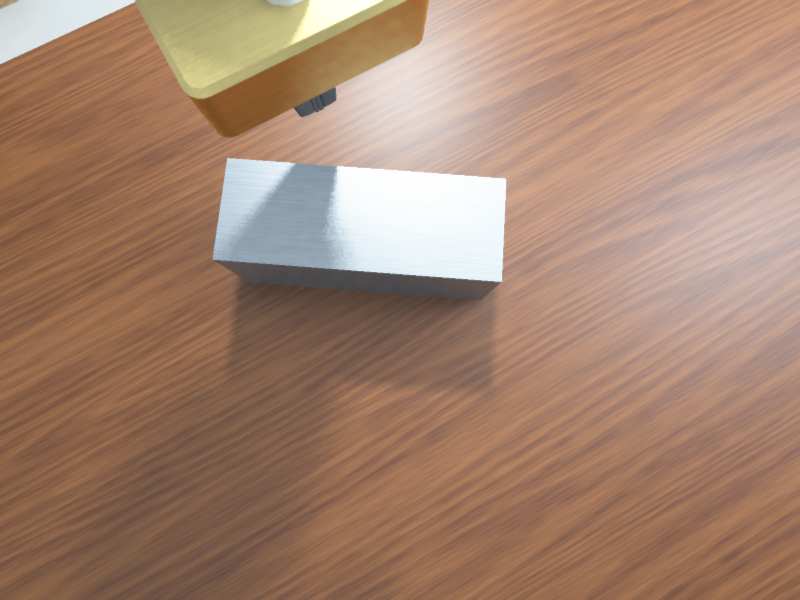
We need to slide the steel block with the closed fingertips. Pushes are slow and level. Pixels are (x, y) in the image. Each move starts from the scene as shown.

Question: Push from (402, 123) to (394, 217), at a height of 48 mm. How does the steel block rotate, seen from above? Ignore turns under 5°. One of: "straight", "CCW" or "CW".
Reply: CW

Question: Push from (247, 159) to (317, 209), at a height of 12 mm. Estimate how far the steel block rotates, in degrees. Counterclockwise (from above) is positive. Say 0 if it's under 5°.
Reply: 11

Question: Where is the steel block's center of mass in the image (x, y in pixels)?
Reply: (365, 235)

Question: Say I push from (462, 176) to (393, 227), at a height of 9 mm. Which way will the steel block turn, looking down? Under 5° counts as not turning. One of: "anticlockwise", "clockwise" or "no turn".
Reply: clockwise

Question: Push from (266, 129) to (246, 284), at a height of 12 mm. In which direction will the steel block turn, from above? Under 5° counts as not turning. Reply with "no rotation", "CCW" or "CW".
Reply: CCW

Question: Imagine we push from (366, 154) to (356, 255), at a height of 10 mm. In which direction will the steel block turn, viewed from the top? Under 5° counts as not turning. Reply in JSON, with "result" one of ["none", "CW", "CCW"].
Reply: {"result": "CCW"}
